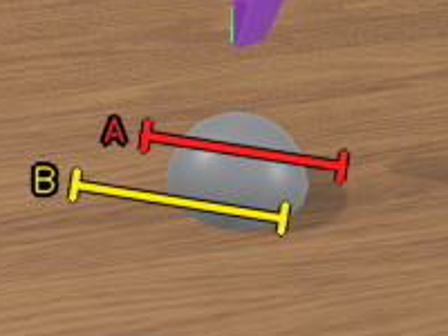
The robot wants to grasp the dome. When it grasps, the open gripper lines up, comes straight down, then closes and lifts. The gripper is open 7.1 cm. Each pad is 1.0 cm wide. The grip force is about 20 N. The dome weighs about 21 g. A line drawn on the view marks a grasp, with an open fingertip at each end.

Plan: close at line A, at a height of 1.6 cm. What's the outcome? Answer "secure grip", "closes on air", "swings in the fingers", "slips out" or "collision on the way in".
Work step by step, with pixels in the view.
Open fingertips: [145, 135] and [342, 166]
Way in: clear.
The fingers overlap it by 0.9 cm from their tips.
They meet a corner or a slope.
That's too steep for friction to hold.
Answer: slips out
